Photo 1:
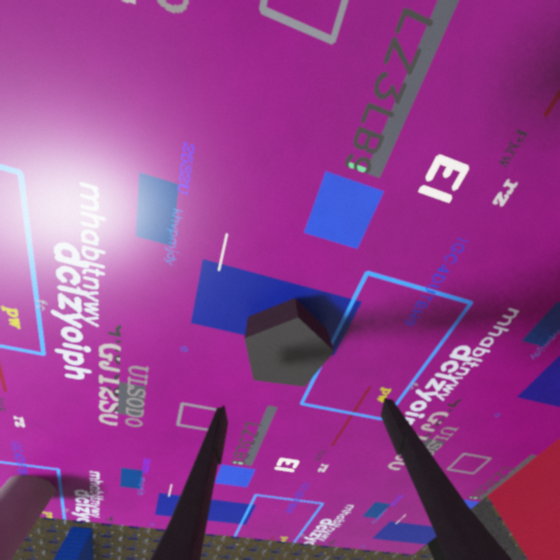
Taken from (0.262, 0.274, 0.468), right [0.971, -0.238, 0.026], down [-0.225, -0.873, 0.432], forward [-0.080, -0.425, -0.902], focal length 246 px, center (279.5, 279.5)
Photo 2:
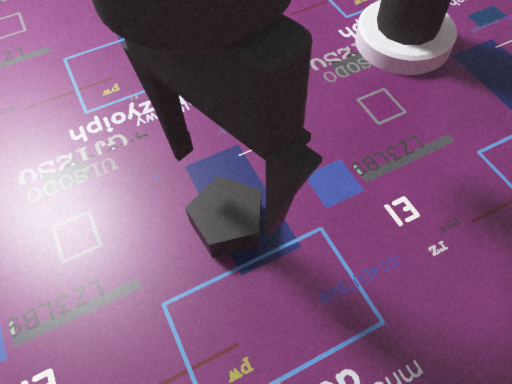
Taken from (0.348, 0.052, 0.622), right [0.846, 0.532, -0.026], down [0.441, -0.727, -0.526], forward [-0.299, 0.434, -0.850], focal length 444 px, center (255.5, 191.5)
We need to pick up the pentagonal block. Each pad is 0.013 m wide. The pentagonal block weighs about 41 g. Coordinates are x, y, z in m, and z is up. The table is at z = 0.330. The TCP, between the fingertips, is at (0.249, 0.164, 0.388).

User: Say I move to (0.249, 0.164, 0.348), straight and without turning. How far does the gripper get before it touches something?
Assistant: All the way

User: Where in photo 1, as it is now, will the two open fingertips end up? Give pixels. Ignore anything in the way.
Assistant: (237, 356) and (356, 350)

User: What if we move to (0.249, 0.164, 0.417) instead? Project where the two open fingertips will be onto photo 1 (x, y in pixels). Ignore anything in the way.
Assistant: (214, 483) and (411, 473)

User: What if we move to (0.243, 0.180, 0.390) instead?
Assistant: (201, 399) and (368, 391)

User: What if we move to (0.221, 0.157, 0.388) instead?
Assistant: (178, 433) and (327, 426)

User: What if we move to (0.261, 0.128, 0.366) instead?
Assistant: (269, 415) and (390, 410)

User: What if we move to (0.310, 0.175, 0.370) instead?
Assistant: (338, 346) and (484, 339)

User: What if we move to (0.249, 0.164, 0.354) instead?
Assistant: (236, 363) and (360, 357)

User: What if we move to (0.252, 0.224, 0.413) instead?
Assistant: (152, 360) and (413, 348)

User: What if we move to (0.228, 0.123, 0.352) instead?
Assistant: (225, 410) and (334, 404)
